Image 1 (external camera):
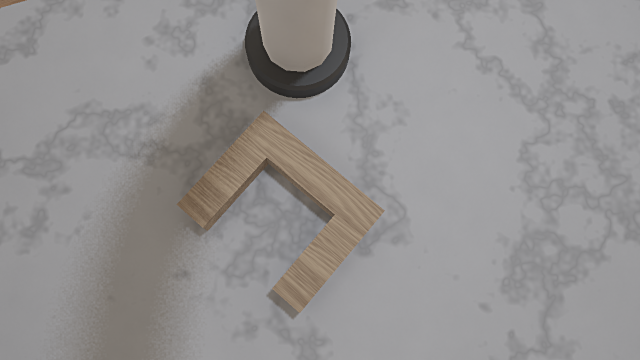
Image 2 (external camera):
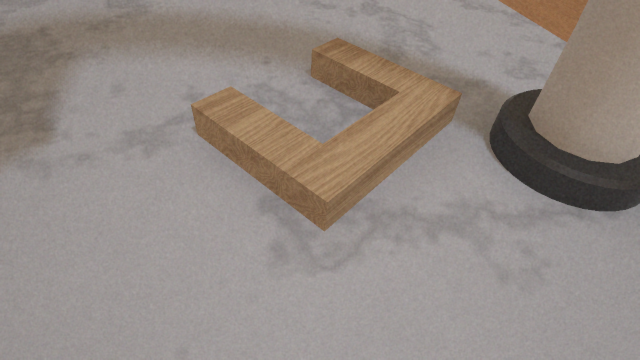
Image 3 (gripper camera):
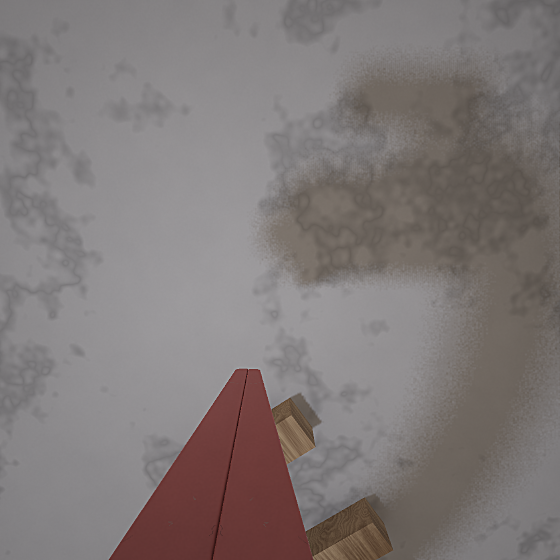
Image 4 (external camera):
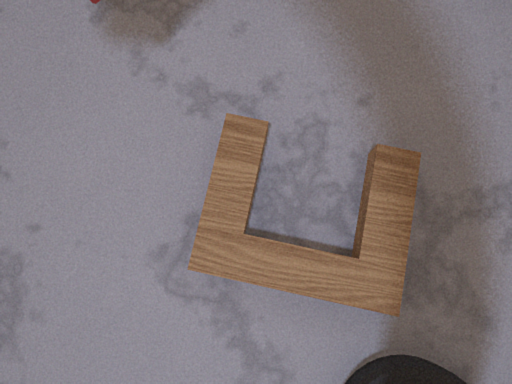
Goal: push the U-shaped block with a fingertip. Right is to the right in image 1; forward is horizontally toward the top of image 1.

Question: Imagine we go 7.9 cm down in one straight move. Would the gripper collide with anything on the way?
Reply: No
